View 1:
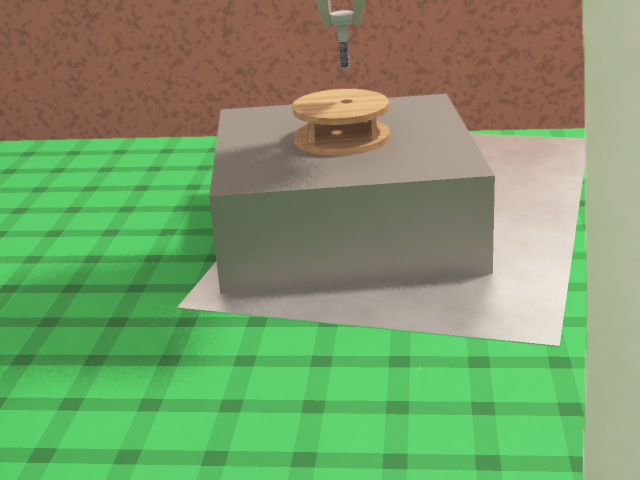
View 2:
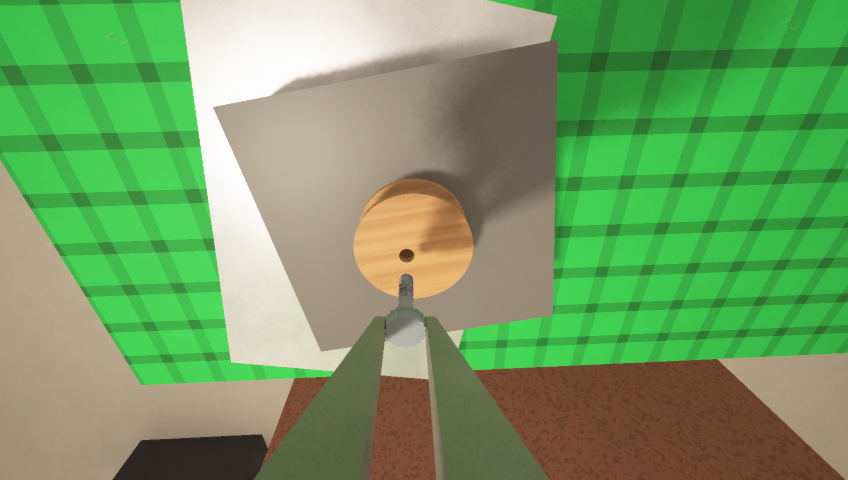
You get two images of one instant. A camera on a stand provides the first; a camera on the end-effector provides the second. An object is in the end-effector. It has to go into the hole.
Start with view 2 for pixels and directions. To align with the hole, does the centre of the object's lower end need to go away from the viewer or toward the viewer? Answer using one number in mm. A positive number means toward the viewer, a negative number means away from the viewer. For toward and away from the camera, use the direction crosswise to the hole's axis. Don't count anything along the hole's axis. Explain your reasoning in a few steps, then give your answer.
View 2: leading end at (406, 279), hole at (406, 255)
View 1: leading end at (344, 67), hole at (346, 101)
Let g be the gap along the axis, d the offset away from view 2's camera, and s the offset to the right in view 2
s ≈ 0.0 mm
In view 2 it looks 9.9 mm out along the axis: 0.51 g + 0.86 d = 9.9
In view 1 it looks 19.9 mm out along the axis: 0.96 g + 0.29 d + 0.04 s = 19.9
Solving: g = 21.0 mm, d = -1.0 mm
Answer: -1.0
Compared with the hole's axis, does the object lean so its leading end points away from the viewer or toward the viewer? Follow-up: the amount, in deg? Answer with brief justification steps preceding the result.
If it were straight, the object would be seen about 34° from end-on
It's seen about 35° from end-on
Its back end leans 35 - 34 = 1° away from the viewer, so its leading end points toward the viewer
Answer: Toward, 1°
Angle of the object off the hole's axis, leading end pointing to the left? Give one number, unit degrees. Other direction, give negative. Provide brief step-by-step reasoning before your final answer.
Leading end at (406, 279)
30 mm back along its center line: (405, 329)
If it were straight, that would be at (405, 329)
The difference has a component of 0.0 px to the right
At about 2.93 px/mm, that's 0.0 / 2.93 = 0.0 mm
Its back end leans asin(0.0 / 30) = 0° that way
Answer: 0
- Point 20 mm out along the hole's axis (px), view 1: (345, 68)
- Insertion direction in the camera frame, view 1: [0.06, 0.90, 0.43]
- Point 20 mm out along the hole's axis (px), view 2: (406, 279)
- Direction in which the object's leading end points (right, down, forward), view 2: [-0.04, -0.46, 0.88]
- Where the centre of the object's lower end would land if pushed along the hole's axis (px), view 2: (406, 254)
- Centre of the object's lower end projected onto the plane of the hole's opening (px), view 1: (346, 101)
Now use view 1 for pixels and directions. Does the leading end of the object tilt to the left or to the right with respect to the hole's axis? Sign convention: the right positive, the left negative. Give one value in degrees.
0
